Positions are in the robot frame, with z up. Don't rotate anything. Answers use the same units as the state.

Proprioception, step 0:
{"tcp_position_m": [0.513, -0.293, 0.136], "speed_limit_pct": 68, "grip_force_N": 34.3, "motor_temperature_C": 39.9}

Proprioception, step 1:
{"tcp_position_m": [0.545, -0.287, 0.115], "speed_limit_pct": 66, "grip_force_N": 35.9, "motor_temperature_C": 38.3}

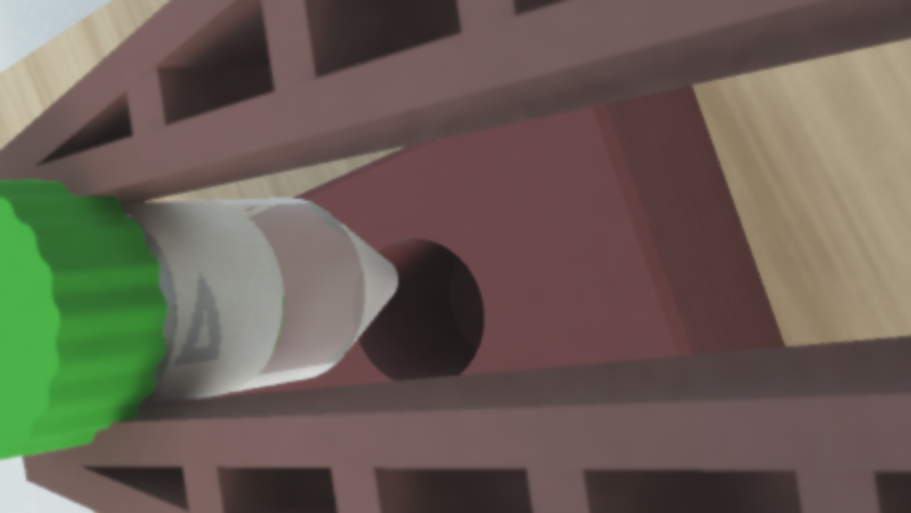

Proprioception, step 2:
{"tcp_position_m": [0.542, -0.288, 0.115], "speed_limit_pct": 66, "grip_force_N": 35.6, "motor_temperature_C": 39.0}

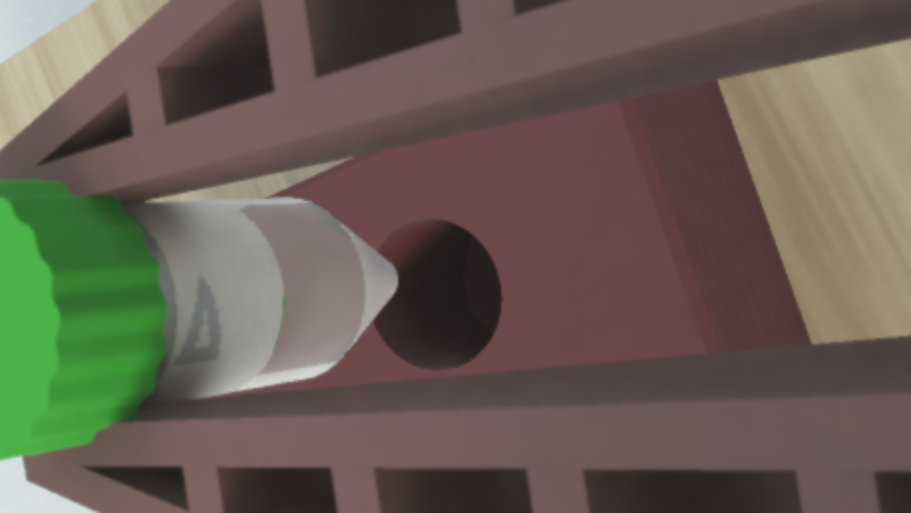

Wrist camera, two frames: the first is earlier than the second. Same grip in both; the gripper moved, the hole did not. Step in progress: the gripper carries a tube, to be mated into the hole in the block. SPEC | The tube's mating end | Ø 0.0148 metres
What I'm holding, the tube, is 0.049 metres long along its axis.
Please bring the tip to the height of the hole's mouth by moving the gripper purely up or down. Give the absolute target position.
[0.542, -0.288, 0.079]
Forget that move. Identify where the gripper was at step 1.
[0.545, -0.287, 0.115]
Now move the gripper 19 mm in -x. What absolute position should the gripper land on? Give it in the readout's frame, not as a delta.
[0.523, -0.288, 0.115]
